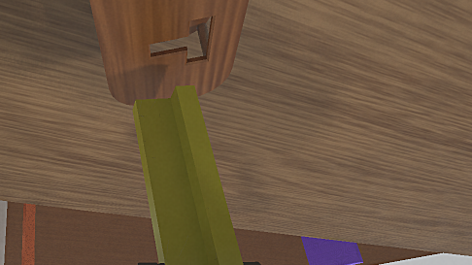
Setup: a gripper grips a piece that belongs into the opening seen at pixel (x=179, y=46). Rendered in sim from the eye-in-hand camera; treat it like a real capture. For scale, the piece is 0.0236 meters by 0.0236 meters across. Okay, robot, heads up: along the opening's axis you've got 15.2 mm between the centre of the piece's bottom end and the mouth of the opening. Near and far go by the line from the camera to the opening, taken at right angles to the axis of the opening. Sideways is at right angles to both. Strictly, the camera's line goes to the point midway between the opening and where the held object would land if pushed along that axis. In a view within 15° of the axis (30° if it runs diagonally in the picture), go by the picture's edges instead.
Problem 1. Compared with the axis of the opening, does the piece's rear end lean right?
Yes
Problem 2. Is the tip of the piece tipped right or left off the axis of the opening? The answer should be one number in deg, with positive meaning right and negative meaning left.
-2.7
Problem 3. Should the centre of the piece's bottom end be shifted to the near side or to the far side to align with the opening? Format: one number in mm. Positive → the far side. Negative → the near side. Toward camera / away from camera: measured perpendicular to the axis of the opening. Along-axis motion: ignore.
-16
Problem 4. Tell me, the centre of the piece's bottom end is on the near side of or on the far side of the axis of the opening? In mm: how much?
Far side, 16 mm
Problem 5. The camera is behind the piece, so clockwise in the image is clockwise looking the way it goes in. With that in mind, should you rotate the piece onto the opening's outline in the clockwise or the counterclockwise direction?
Rotate it in the counterclockwise direction.
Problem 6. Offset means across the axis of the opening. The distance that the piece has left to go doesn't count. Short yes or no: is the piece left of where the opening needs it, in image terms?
Yes
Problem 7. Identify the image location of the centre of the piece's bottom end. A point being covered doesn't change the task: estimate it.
x=159, y=103
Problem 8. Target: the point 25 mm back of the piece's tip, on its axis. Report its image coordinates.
x=170, y=151
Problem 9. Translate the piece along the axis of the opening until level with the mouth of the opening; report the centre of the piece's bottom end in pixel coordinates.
x=155, y=77
